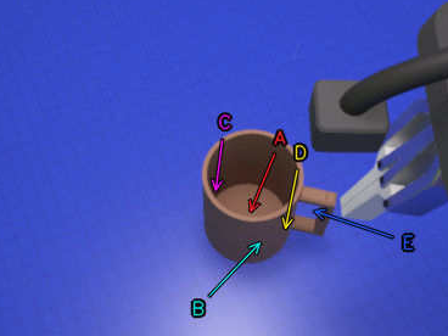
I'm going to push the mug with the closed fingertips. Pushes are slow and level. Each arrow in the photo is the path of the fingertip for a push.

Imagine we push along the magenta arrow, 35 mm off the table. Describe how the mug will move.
It slides, and turns counterclockwise by about 15° (seen from above).
